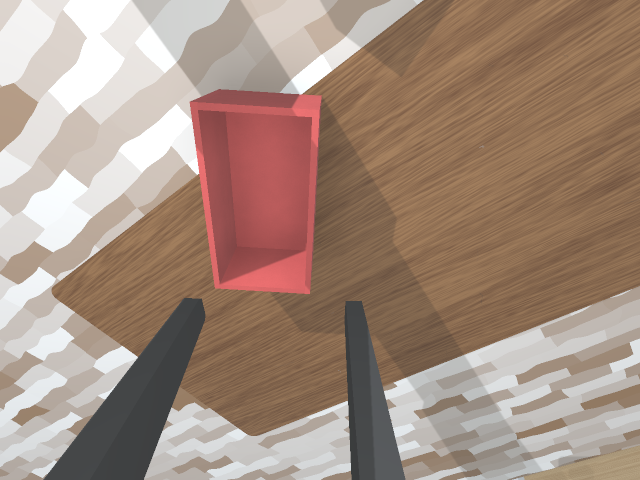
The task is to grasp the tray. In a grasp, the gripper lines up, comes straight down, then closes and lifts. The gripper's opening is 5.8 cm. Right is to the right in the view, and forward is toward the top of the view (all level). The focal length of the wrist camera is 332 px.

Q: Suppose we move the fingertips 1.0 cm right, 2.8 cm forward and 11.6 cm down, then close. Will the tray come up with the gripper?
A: Yes
